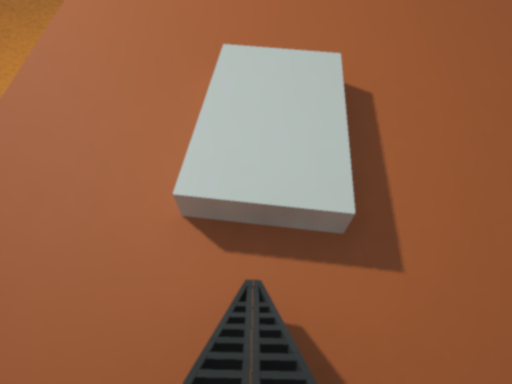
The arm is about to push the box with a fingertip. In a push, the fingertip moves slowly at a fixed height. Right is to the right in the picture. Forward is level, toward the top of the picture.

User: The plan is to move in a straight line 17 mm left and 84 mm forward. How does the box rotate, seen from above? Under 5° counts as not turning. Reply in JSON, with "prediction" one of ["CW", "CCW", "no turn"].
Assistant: {"prediction": "CW"}
